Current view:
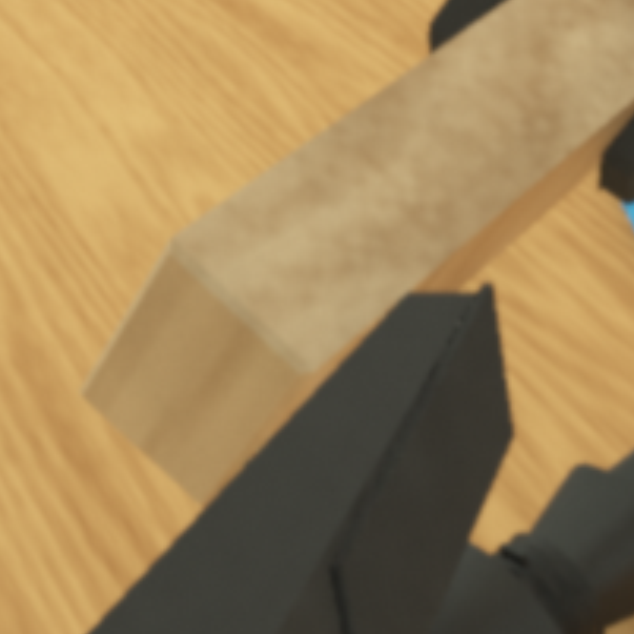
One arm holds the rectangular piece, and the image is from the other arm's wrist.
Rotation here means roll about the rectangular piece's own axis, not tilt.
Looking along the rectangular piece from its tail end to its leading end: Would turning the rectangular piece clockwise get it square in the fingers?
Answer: yes
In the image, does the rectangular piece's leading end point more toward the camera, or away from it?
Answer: toward
